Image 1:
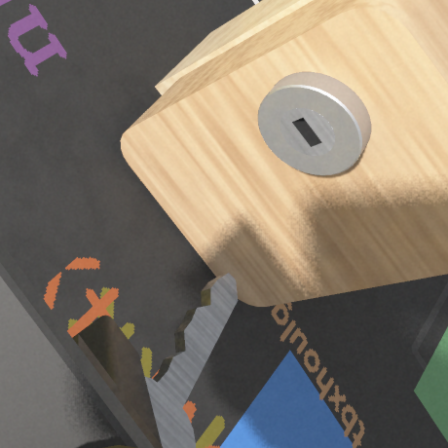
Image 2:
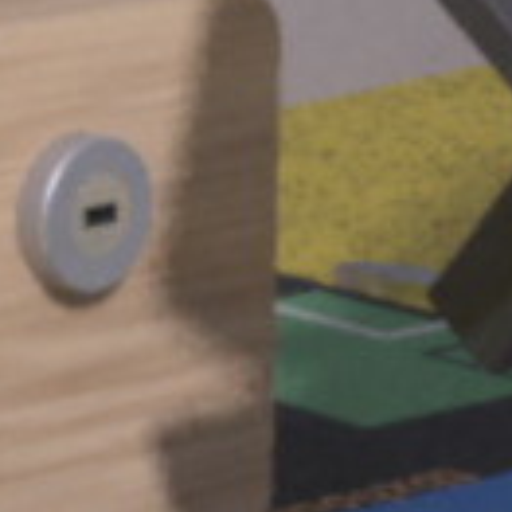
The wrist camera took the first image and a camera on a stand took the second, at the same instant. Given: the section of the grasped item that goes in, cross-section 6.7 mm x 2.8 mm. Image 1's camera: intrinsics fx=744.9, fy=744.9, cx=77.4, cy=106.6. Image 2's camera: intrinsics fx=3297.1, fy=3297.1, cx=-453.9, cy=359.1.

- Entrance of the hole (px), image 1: (307, 132)
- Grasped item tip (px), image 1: (227, 277)
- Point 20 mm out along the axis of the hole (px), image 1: (268, 184)
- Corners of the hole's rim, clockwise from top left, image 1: (291, 122), (303, 117), (322, 142), (310, 147)
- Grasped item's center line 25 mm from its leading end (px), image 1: (170, 383)
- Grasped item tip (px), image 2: (337, 273)
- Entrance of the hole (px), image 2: (100, 215)
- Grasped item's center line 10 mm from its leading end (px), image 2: (396, 281)
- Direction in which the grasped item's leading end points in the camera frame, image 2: [-0.66, -0.14, 0.74]
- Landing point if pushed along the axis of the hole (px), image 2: (126, 229)
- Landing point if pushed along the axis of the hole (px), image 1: (311, 156)
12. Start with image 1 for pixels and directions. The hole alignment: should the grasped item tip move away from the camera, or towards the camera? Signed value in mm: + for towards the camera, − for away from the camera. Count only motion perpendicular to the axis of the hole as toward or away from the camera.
5
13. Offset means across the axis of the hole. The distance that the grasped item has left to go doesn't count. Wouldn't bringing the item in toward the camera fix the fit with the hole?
Yes
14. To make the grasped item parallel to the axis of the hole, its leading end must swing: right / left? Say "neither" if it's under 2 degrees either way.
Right
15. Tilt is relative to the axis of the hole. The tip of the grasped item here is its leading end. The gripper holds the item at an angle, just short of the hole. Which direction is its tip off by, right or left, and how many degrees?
Left, 5.1 degrees
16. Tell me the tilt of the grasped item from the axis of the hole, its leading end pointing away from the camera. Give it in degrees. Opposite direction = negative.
-0.5
